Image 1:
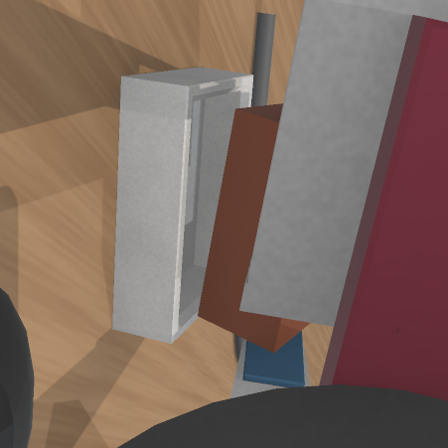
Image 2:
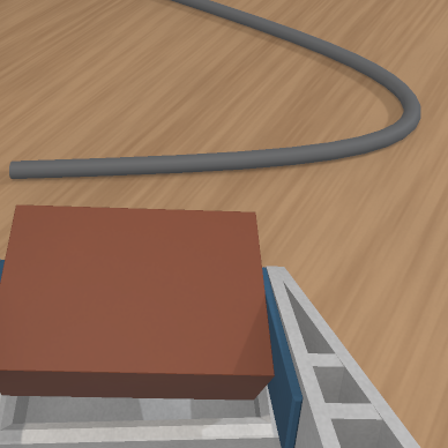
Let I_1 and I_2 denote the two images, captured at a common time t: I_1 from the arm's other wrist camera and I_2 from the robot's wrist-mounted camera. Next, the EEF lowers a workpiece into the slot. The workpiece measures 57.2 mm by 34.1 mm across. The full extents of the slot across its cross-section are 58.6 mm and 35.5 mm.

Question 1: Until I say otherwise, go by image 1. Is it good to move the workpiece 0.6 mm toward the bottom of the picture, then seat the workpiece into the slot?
Not yet. Swing the workpiece's back end 9° toward the top of the picture and 9° further from the camera, pivoting on its leading end. Then make that move, and push it straight in.
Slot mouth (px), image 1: (216, 200)
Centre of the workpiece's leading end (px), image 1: (250, 204)
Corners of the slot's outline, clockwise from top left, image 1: (195, 103), (247, 91), (231, 273), (181, 320)
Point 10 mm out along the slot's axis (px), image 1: (249, 206)
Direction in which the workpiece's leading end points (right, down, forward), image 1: [-0.87, -0.31, 0.38]
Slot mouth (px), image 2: (137, 338)
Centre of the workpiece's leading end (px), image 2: (132, 317)
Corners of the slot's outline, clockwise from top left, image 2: (37, 277), (242, 271), (261, 413), (10, 420)
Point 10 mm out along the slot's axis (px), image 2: (134, 318)
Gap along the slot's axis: 10.2 mm
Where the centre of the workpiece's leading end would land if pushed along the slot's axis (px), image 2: (135, 337)
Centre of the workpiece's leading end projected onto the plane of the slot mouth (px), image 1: (216, 197)
